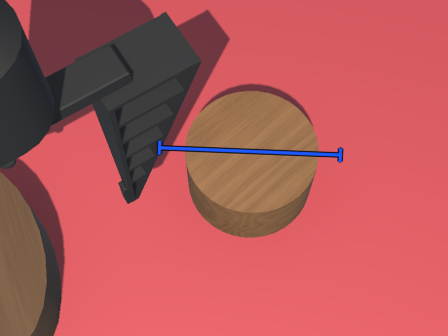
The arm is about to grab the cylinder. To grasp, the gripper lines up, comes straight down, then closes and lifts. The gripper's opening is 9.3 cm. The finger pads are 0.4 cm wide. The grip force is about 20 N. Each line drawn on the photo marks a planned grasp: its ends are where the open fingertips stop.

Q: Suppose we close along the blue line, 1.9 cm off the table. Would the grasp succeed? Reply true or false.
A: true
